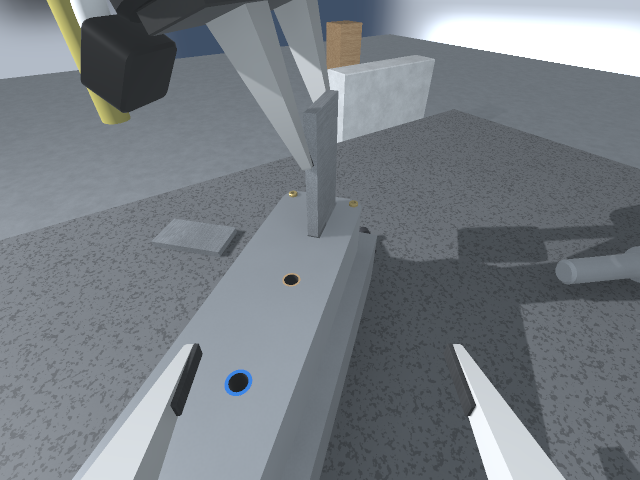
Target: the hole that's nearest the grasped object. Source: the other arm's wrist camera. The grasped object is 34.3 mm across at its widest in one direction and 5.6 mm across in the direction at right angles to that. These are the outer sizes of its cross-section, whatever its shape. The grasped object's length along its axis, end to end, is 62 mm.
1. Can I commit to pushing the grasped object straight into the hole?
Yes. It's lined up and straight, so push it straight in.
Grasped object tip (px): x=322, y=218
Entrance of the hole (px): x=323, y=218
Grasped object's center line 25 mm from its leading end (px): x=322, y=178
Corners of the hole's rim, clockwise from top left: x=326, y=200, x=337, y=202, x=319, y=238, x=307, y=235
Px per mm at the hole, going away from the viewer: 1.0
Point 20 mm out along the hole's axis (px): x=323, y=186
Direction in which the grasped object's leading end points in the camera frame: [0.00, 0.75, 0.66]

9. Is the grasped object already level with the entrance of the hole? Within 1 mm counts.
Yes
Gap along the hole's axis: 0 mm
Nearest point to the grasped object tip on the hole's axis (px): x=323, y=217
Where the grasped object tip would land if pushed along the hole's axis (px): x=322, y=218
